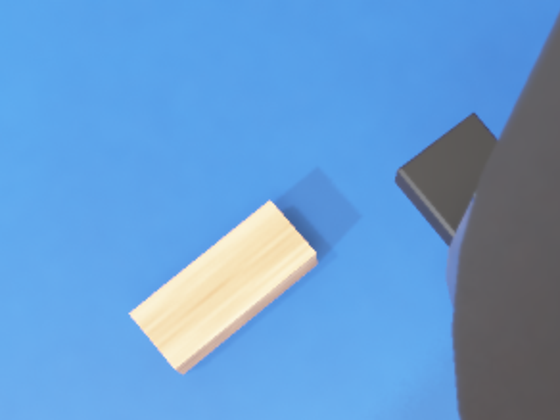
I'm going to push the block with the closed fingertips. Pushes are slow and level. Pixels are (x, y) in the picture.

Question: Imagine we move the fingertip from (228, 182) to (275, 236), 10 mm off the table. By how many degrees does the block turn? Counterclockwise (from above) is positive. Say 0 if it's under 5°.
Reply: -30
